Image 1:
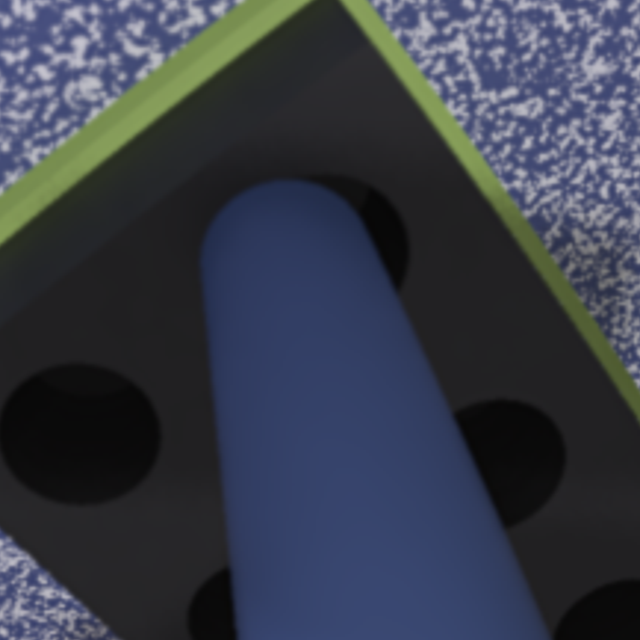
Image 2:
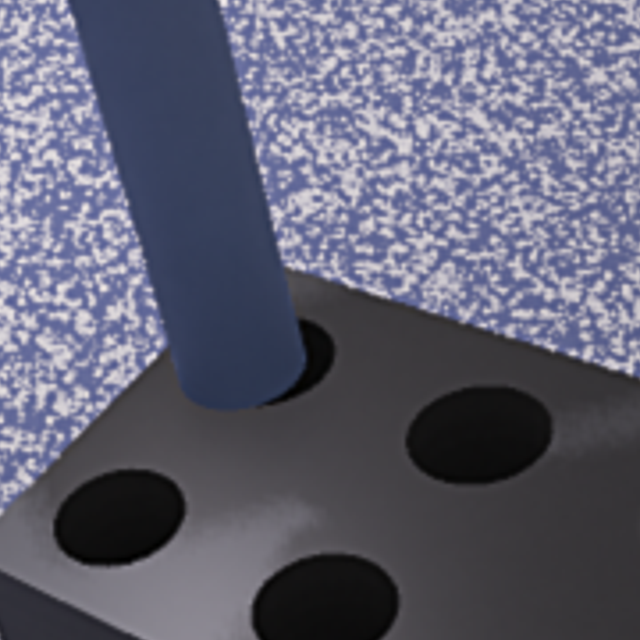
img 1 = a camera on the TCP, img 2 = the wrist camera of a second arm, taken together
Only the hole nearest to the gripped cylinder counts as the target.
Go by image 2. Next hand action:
Swing the gripped cylinder's rear end 2.2 deg towards the camera, pivoting on its tip. Shift the gripped cylinder 3 mm right and 1 mm away from the camera. Then slide it straight in.

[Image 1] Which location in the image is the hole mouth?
(323, 257)

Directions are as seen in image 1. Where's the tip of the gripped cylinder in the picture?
(286, 262)

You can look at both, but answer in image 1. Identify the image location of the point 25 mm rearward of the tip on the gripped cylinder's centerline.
(319, 381)

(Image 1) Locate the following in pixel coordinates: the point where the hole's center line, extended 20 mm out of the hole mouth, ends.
(354, 356)

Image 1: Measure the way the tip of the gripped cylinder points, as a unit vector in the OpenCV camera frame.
[-0.04, -0.48, 0.88]

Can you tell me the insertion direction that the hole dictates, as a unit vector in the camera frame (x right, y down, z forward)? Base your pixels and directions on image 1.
[-0.04, -0.51, 0.86]

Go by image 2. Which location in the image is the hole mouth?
(269, 360)

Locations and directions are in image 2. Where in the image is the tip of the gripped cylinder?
(241, 367)

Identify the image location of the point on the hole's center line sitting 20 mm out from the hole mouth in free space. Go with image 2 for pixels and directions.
(238, 238)

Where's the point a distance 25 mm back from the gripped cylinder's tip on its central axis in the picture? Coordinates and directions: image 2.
(199, 209)

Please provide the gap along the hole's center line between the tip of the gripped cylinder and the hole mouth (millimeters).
0

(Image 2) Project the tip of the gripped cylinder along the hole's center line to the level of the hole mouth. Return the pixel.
(242, 370)

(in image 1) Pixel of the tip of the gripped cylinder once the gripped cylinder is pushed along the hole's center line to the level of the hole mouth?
(285, 260)
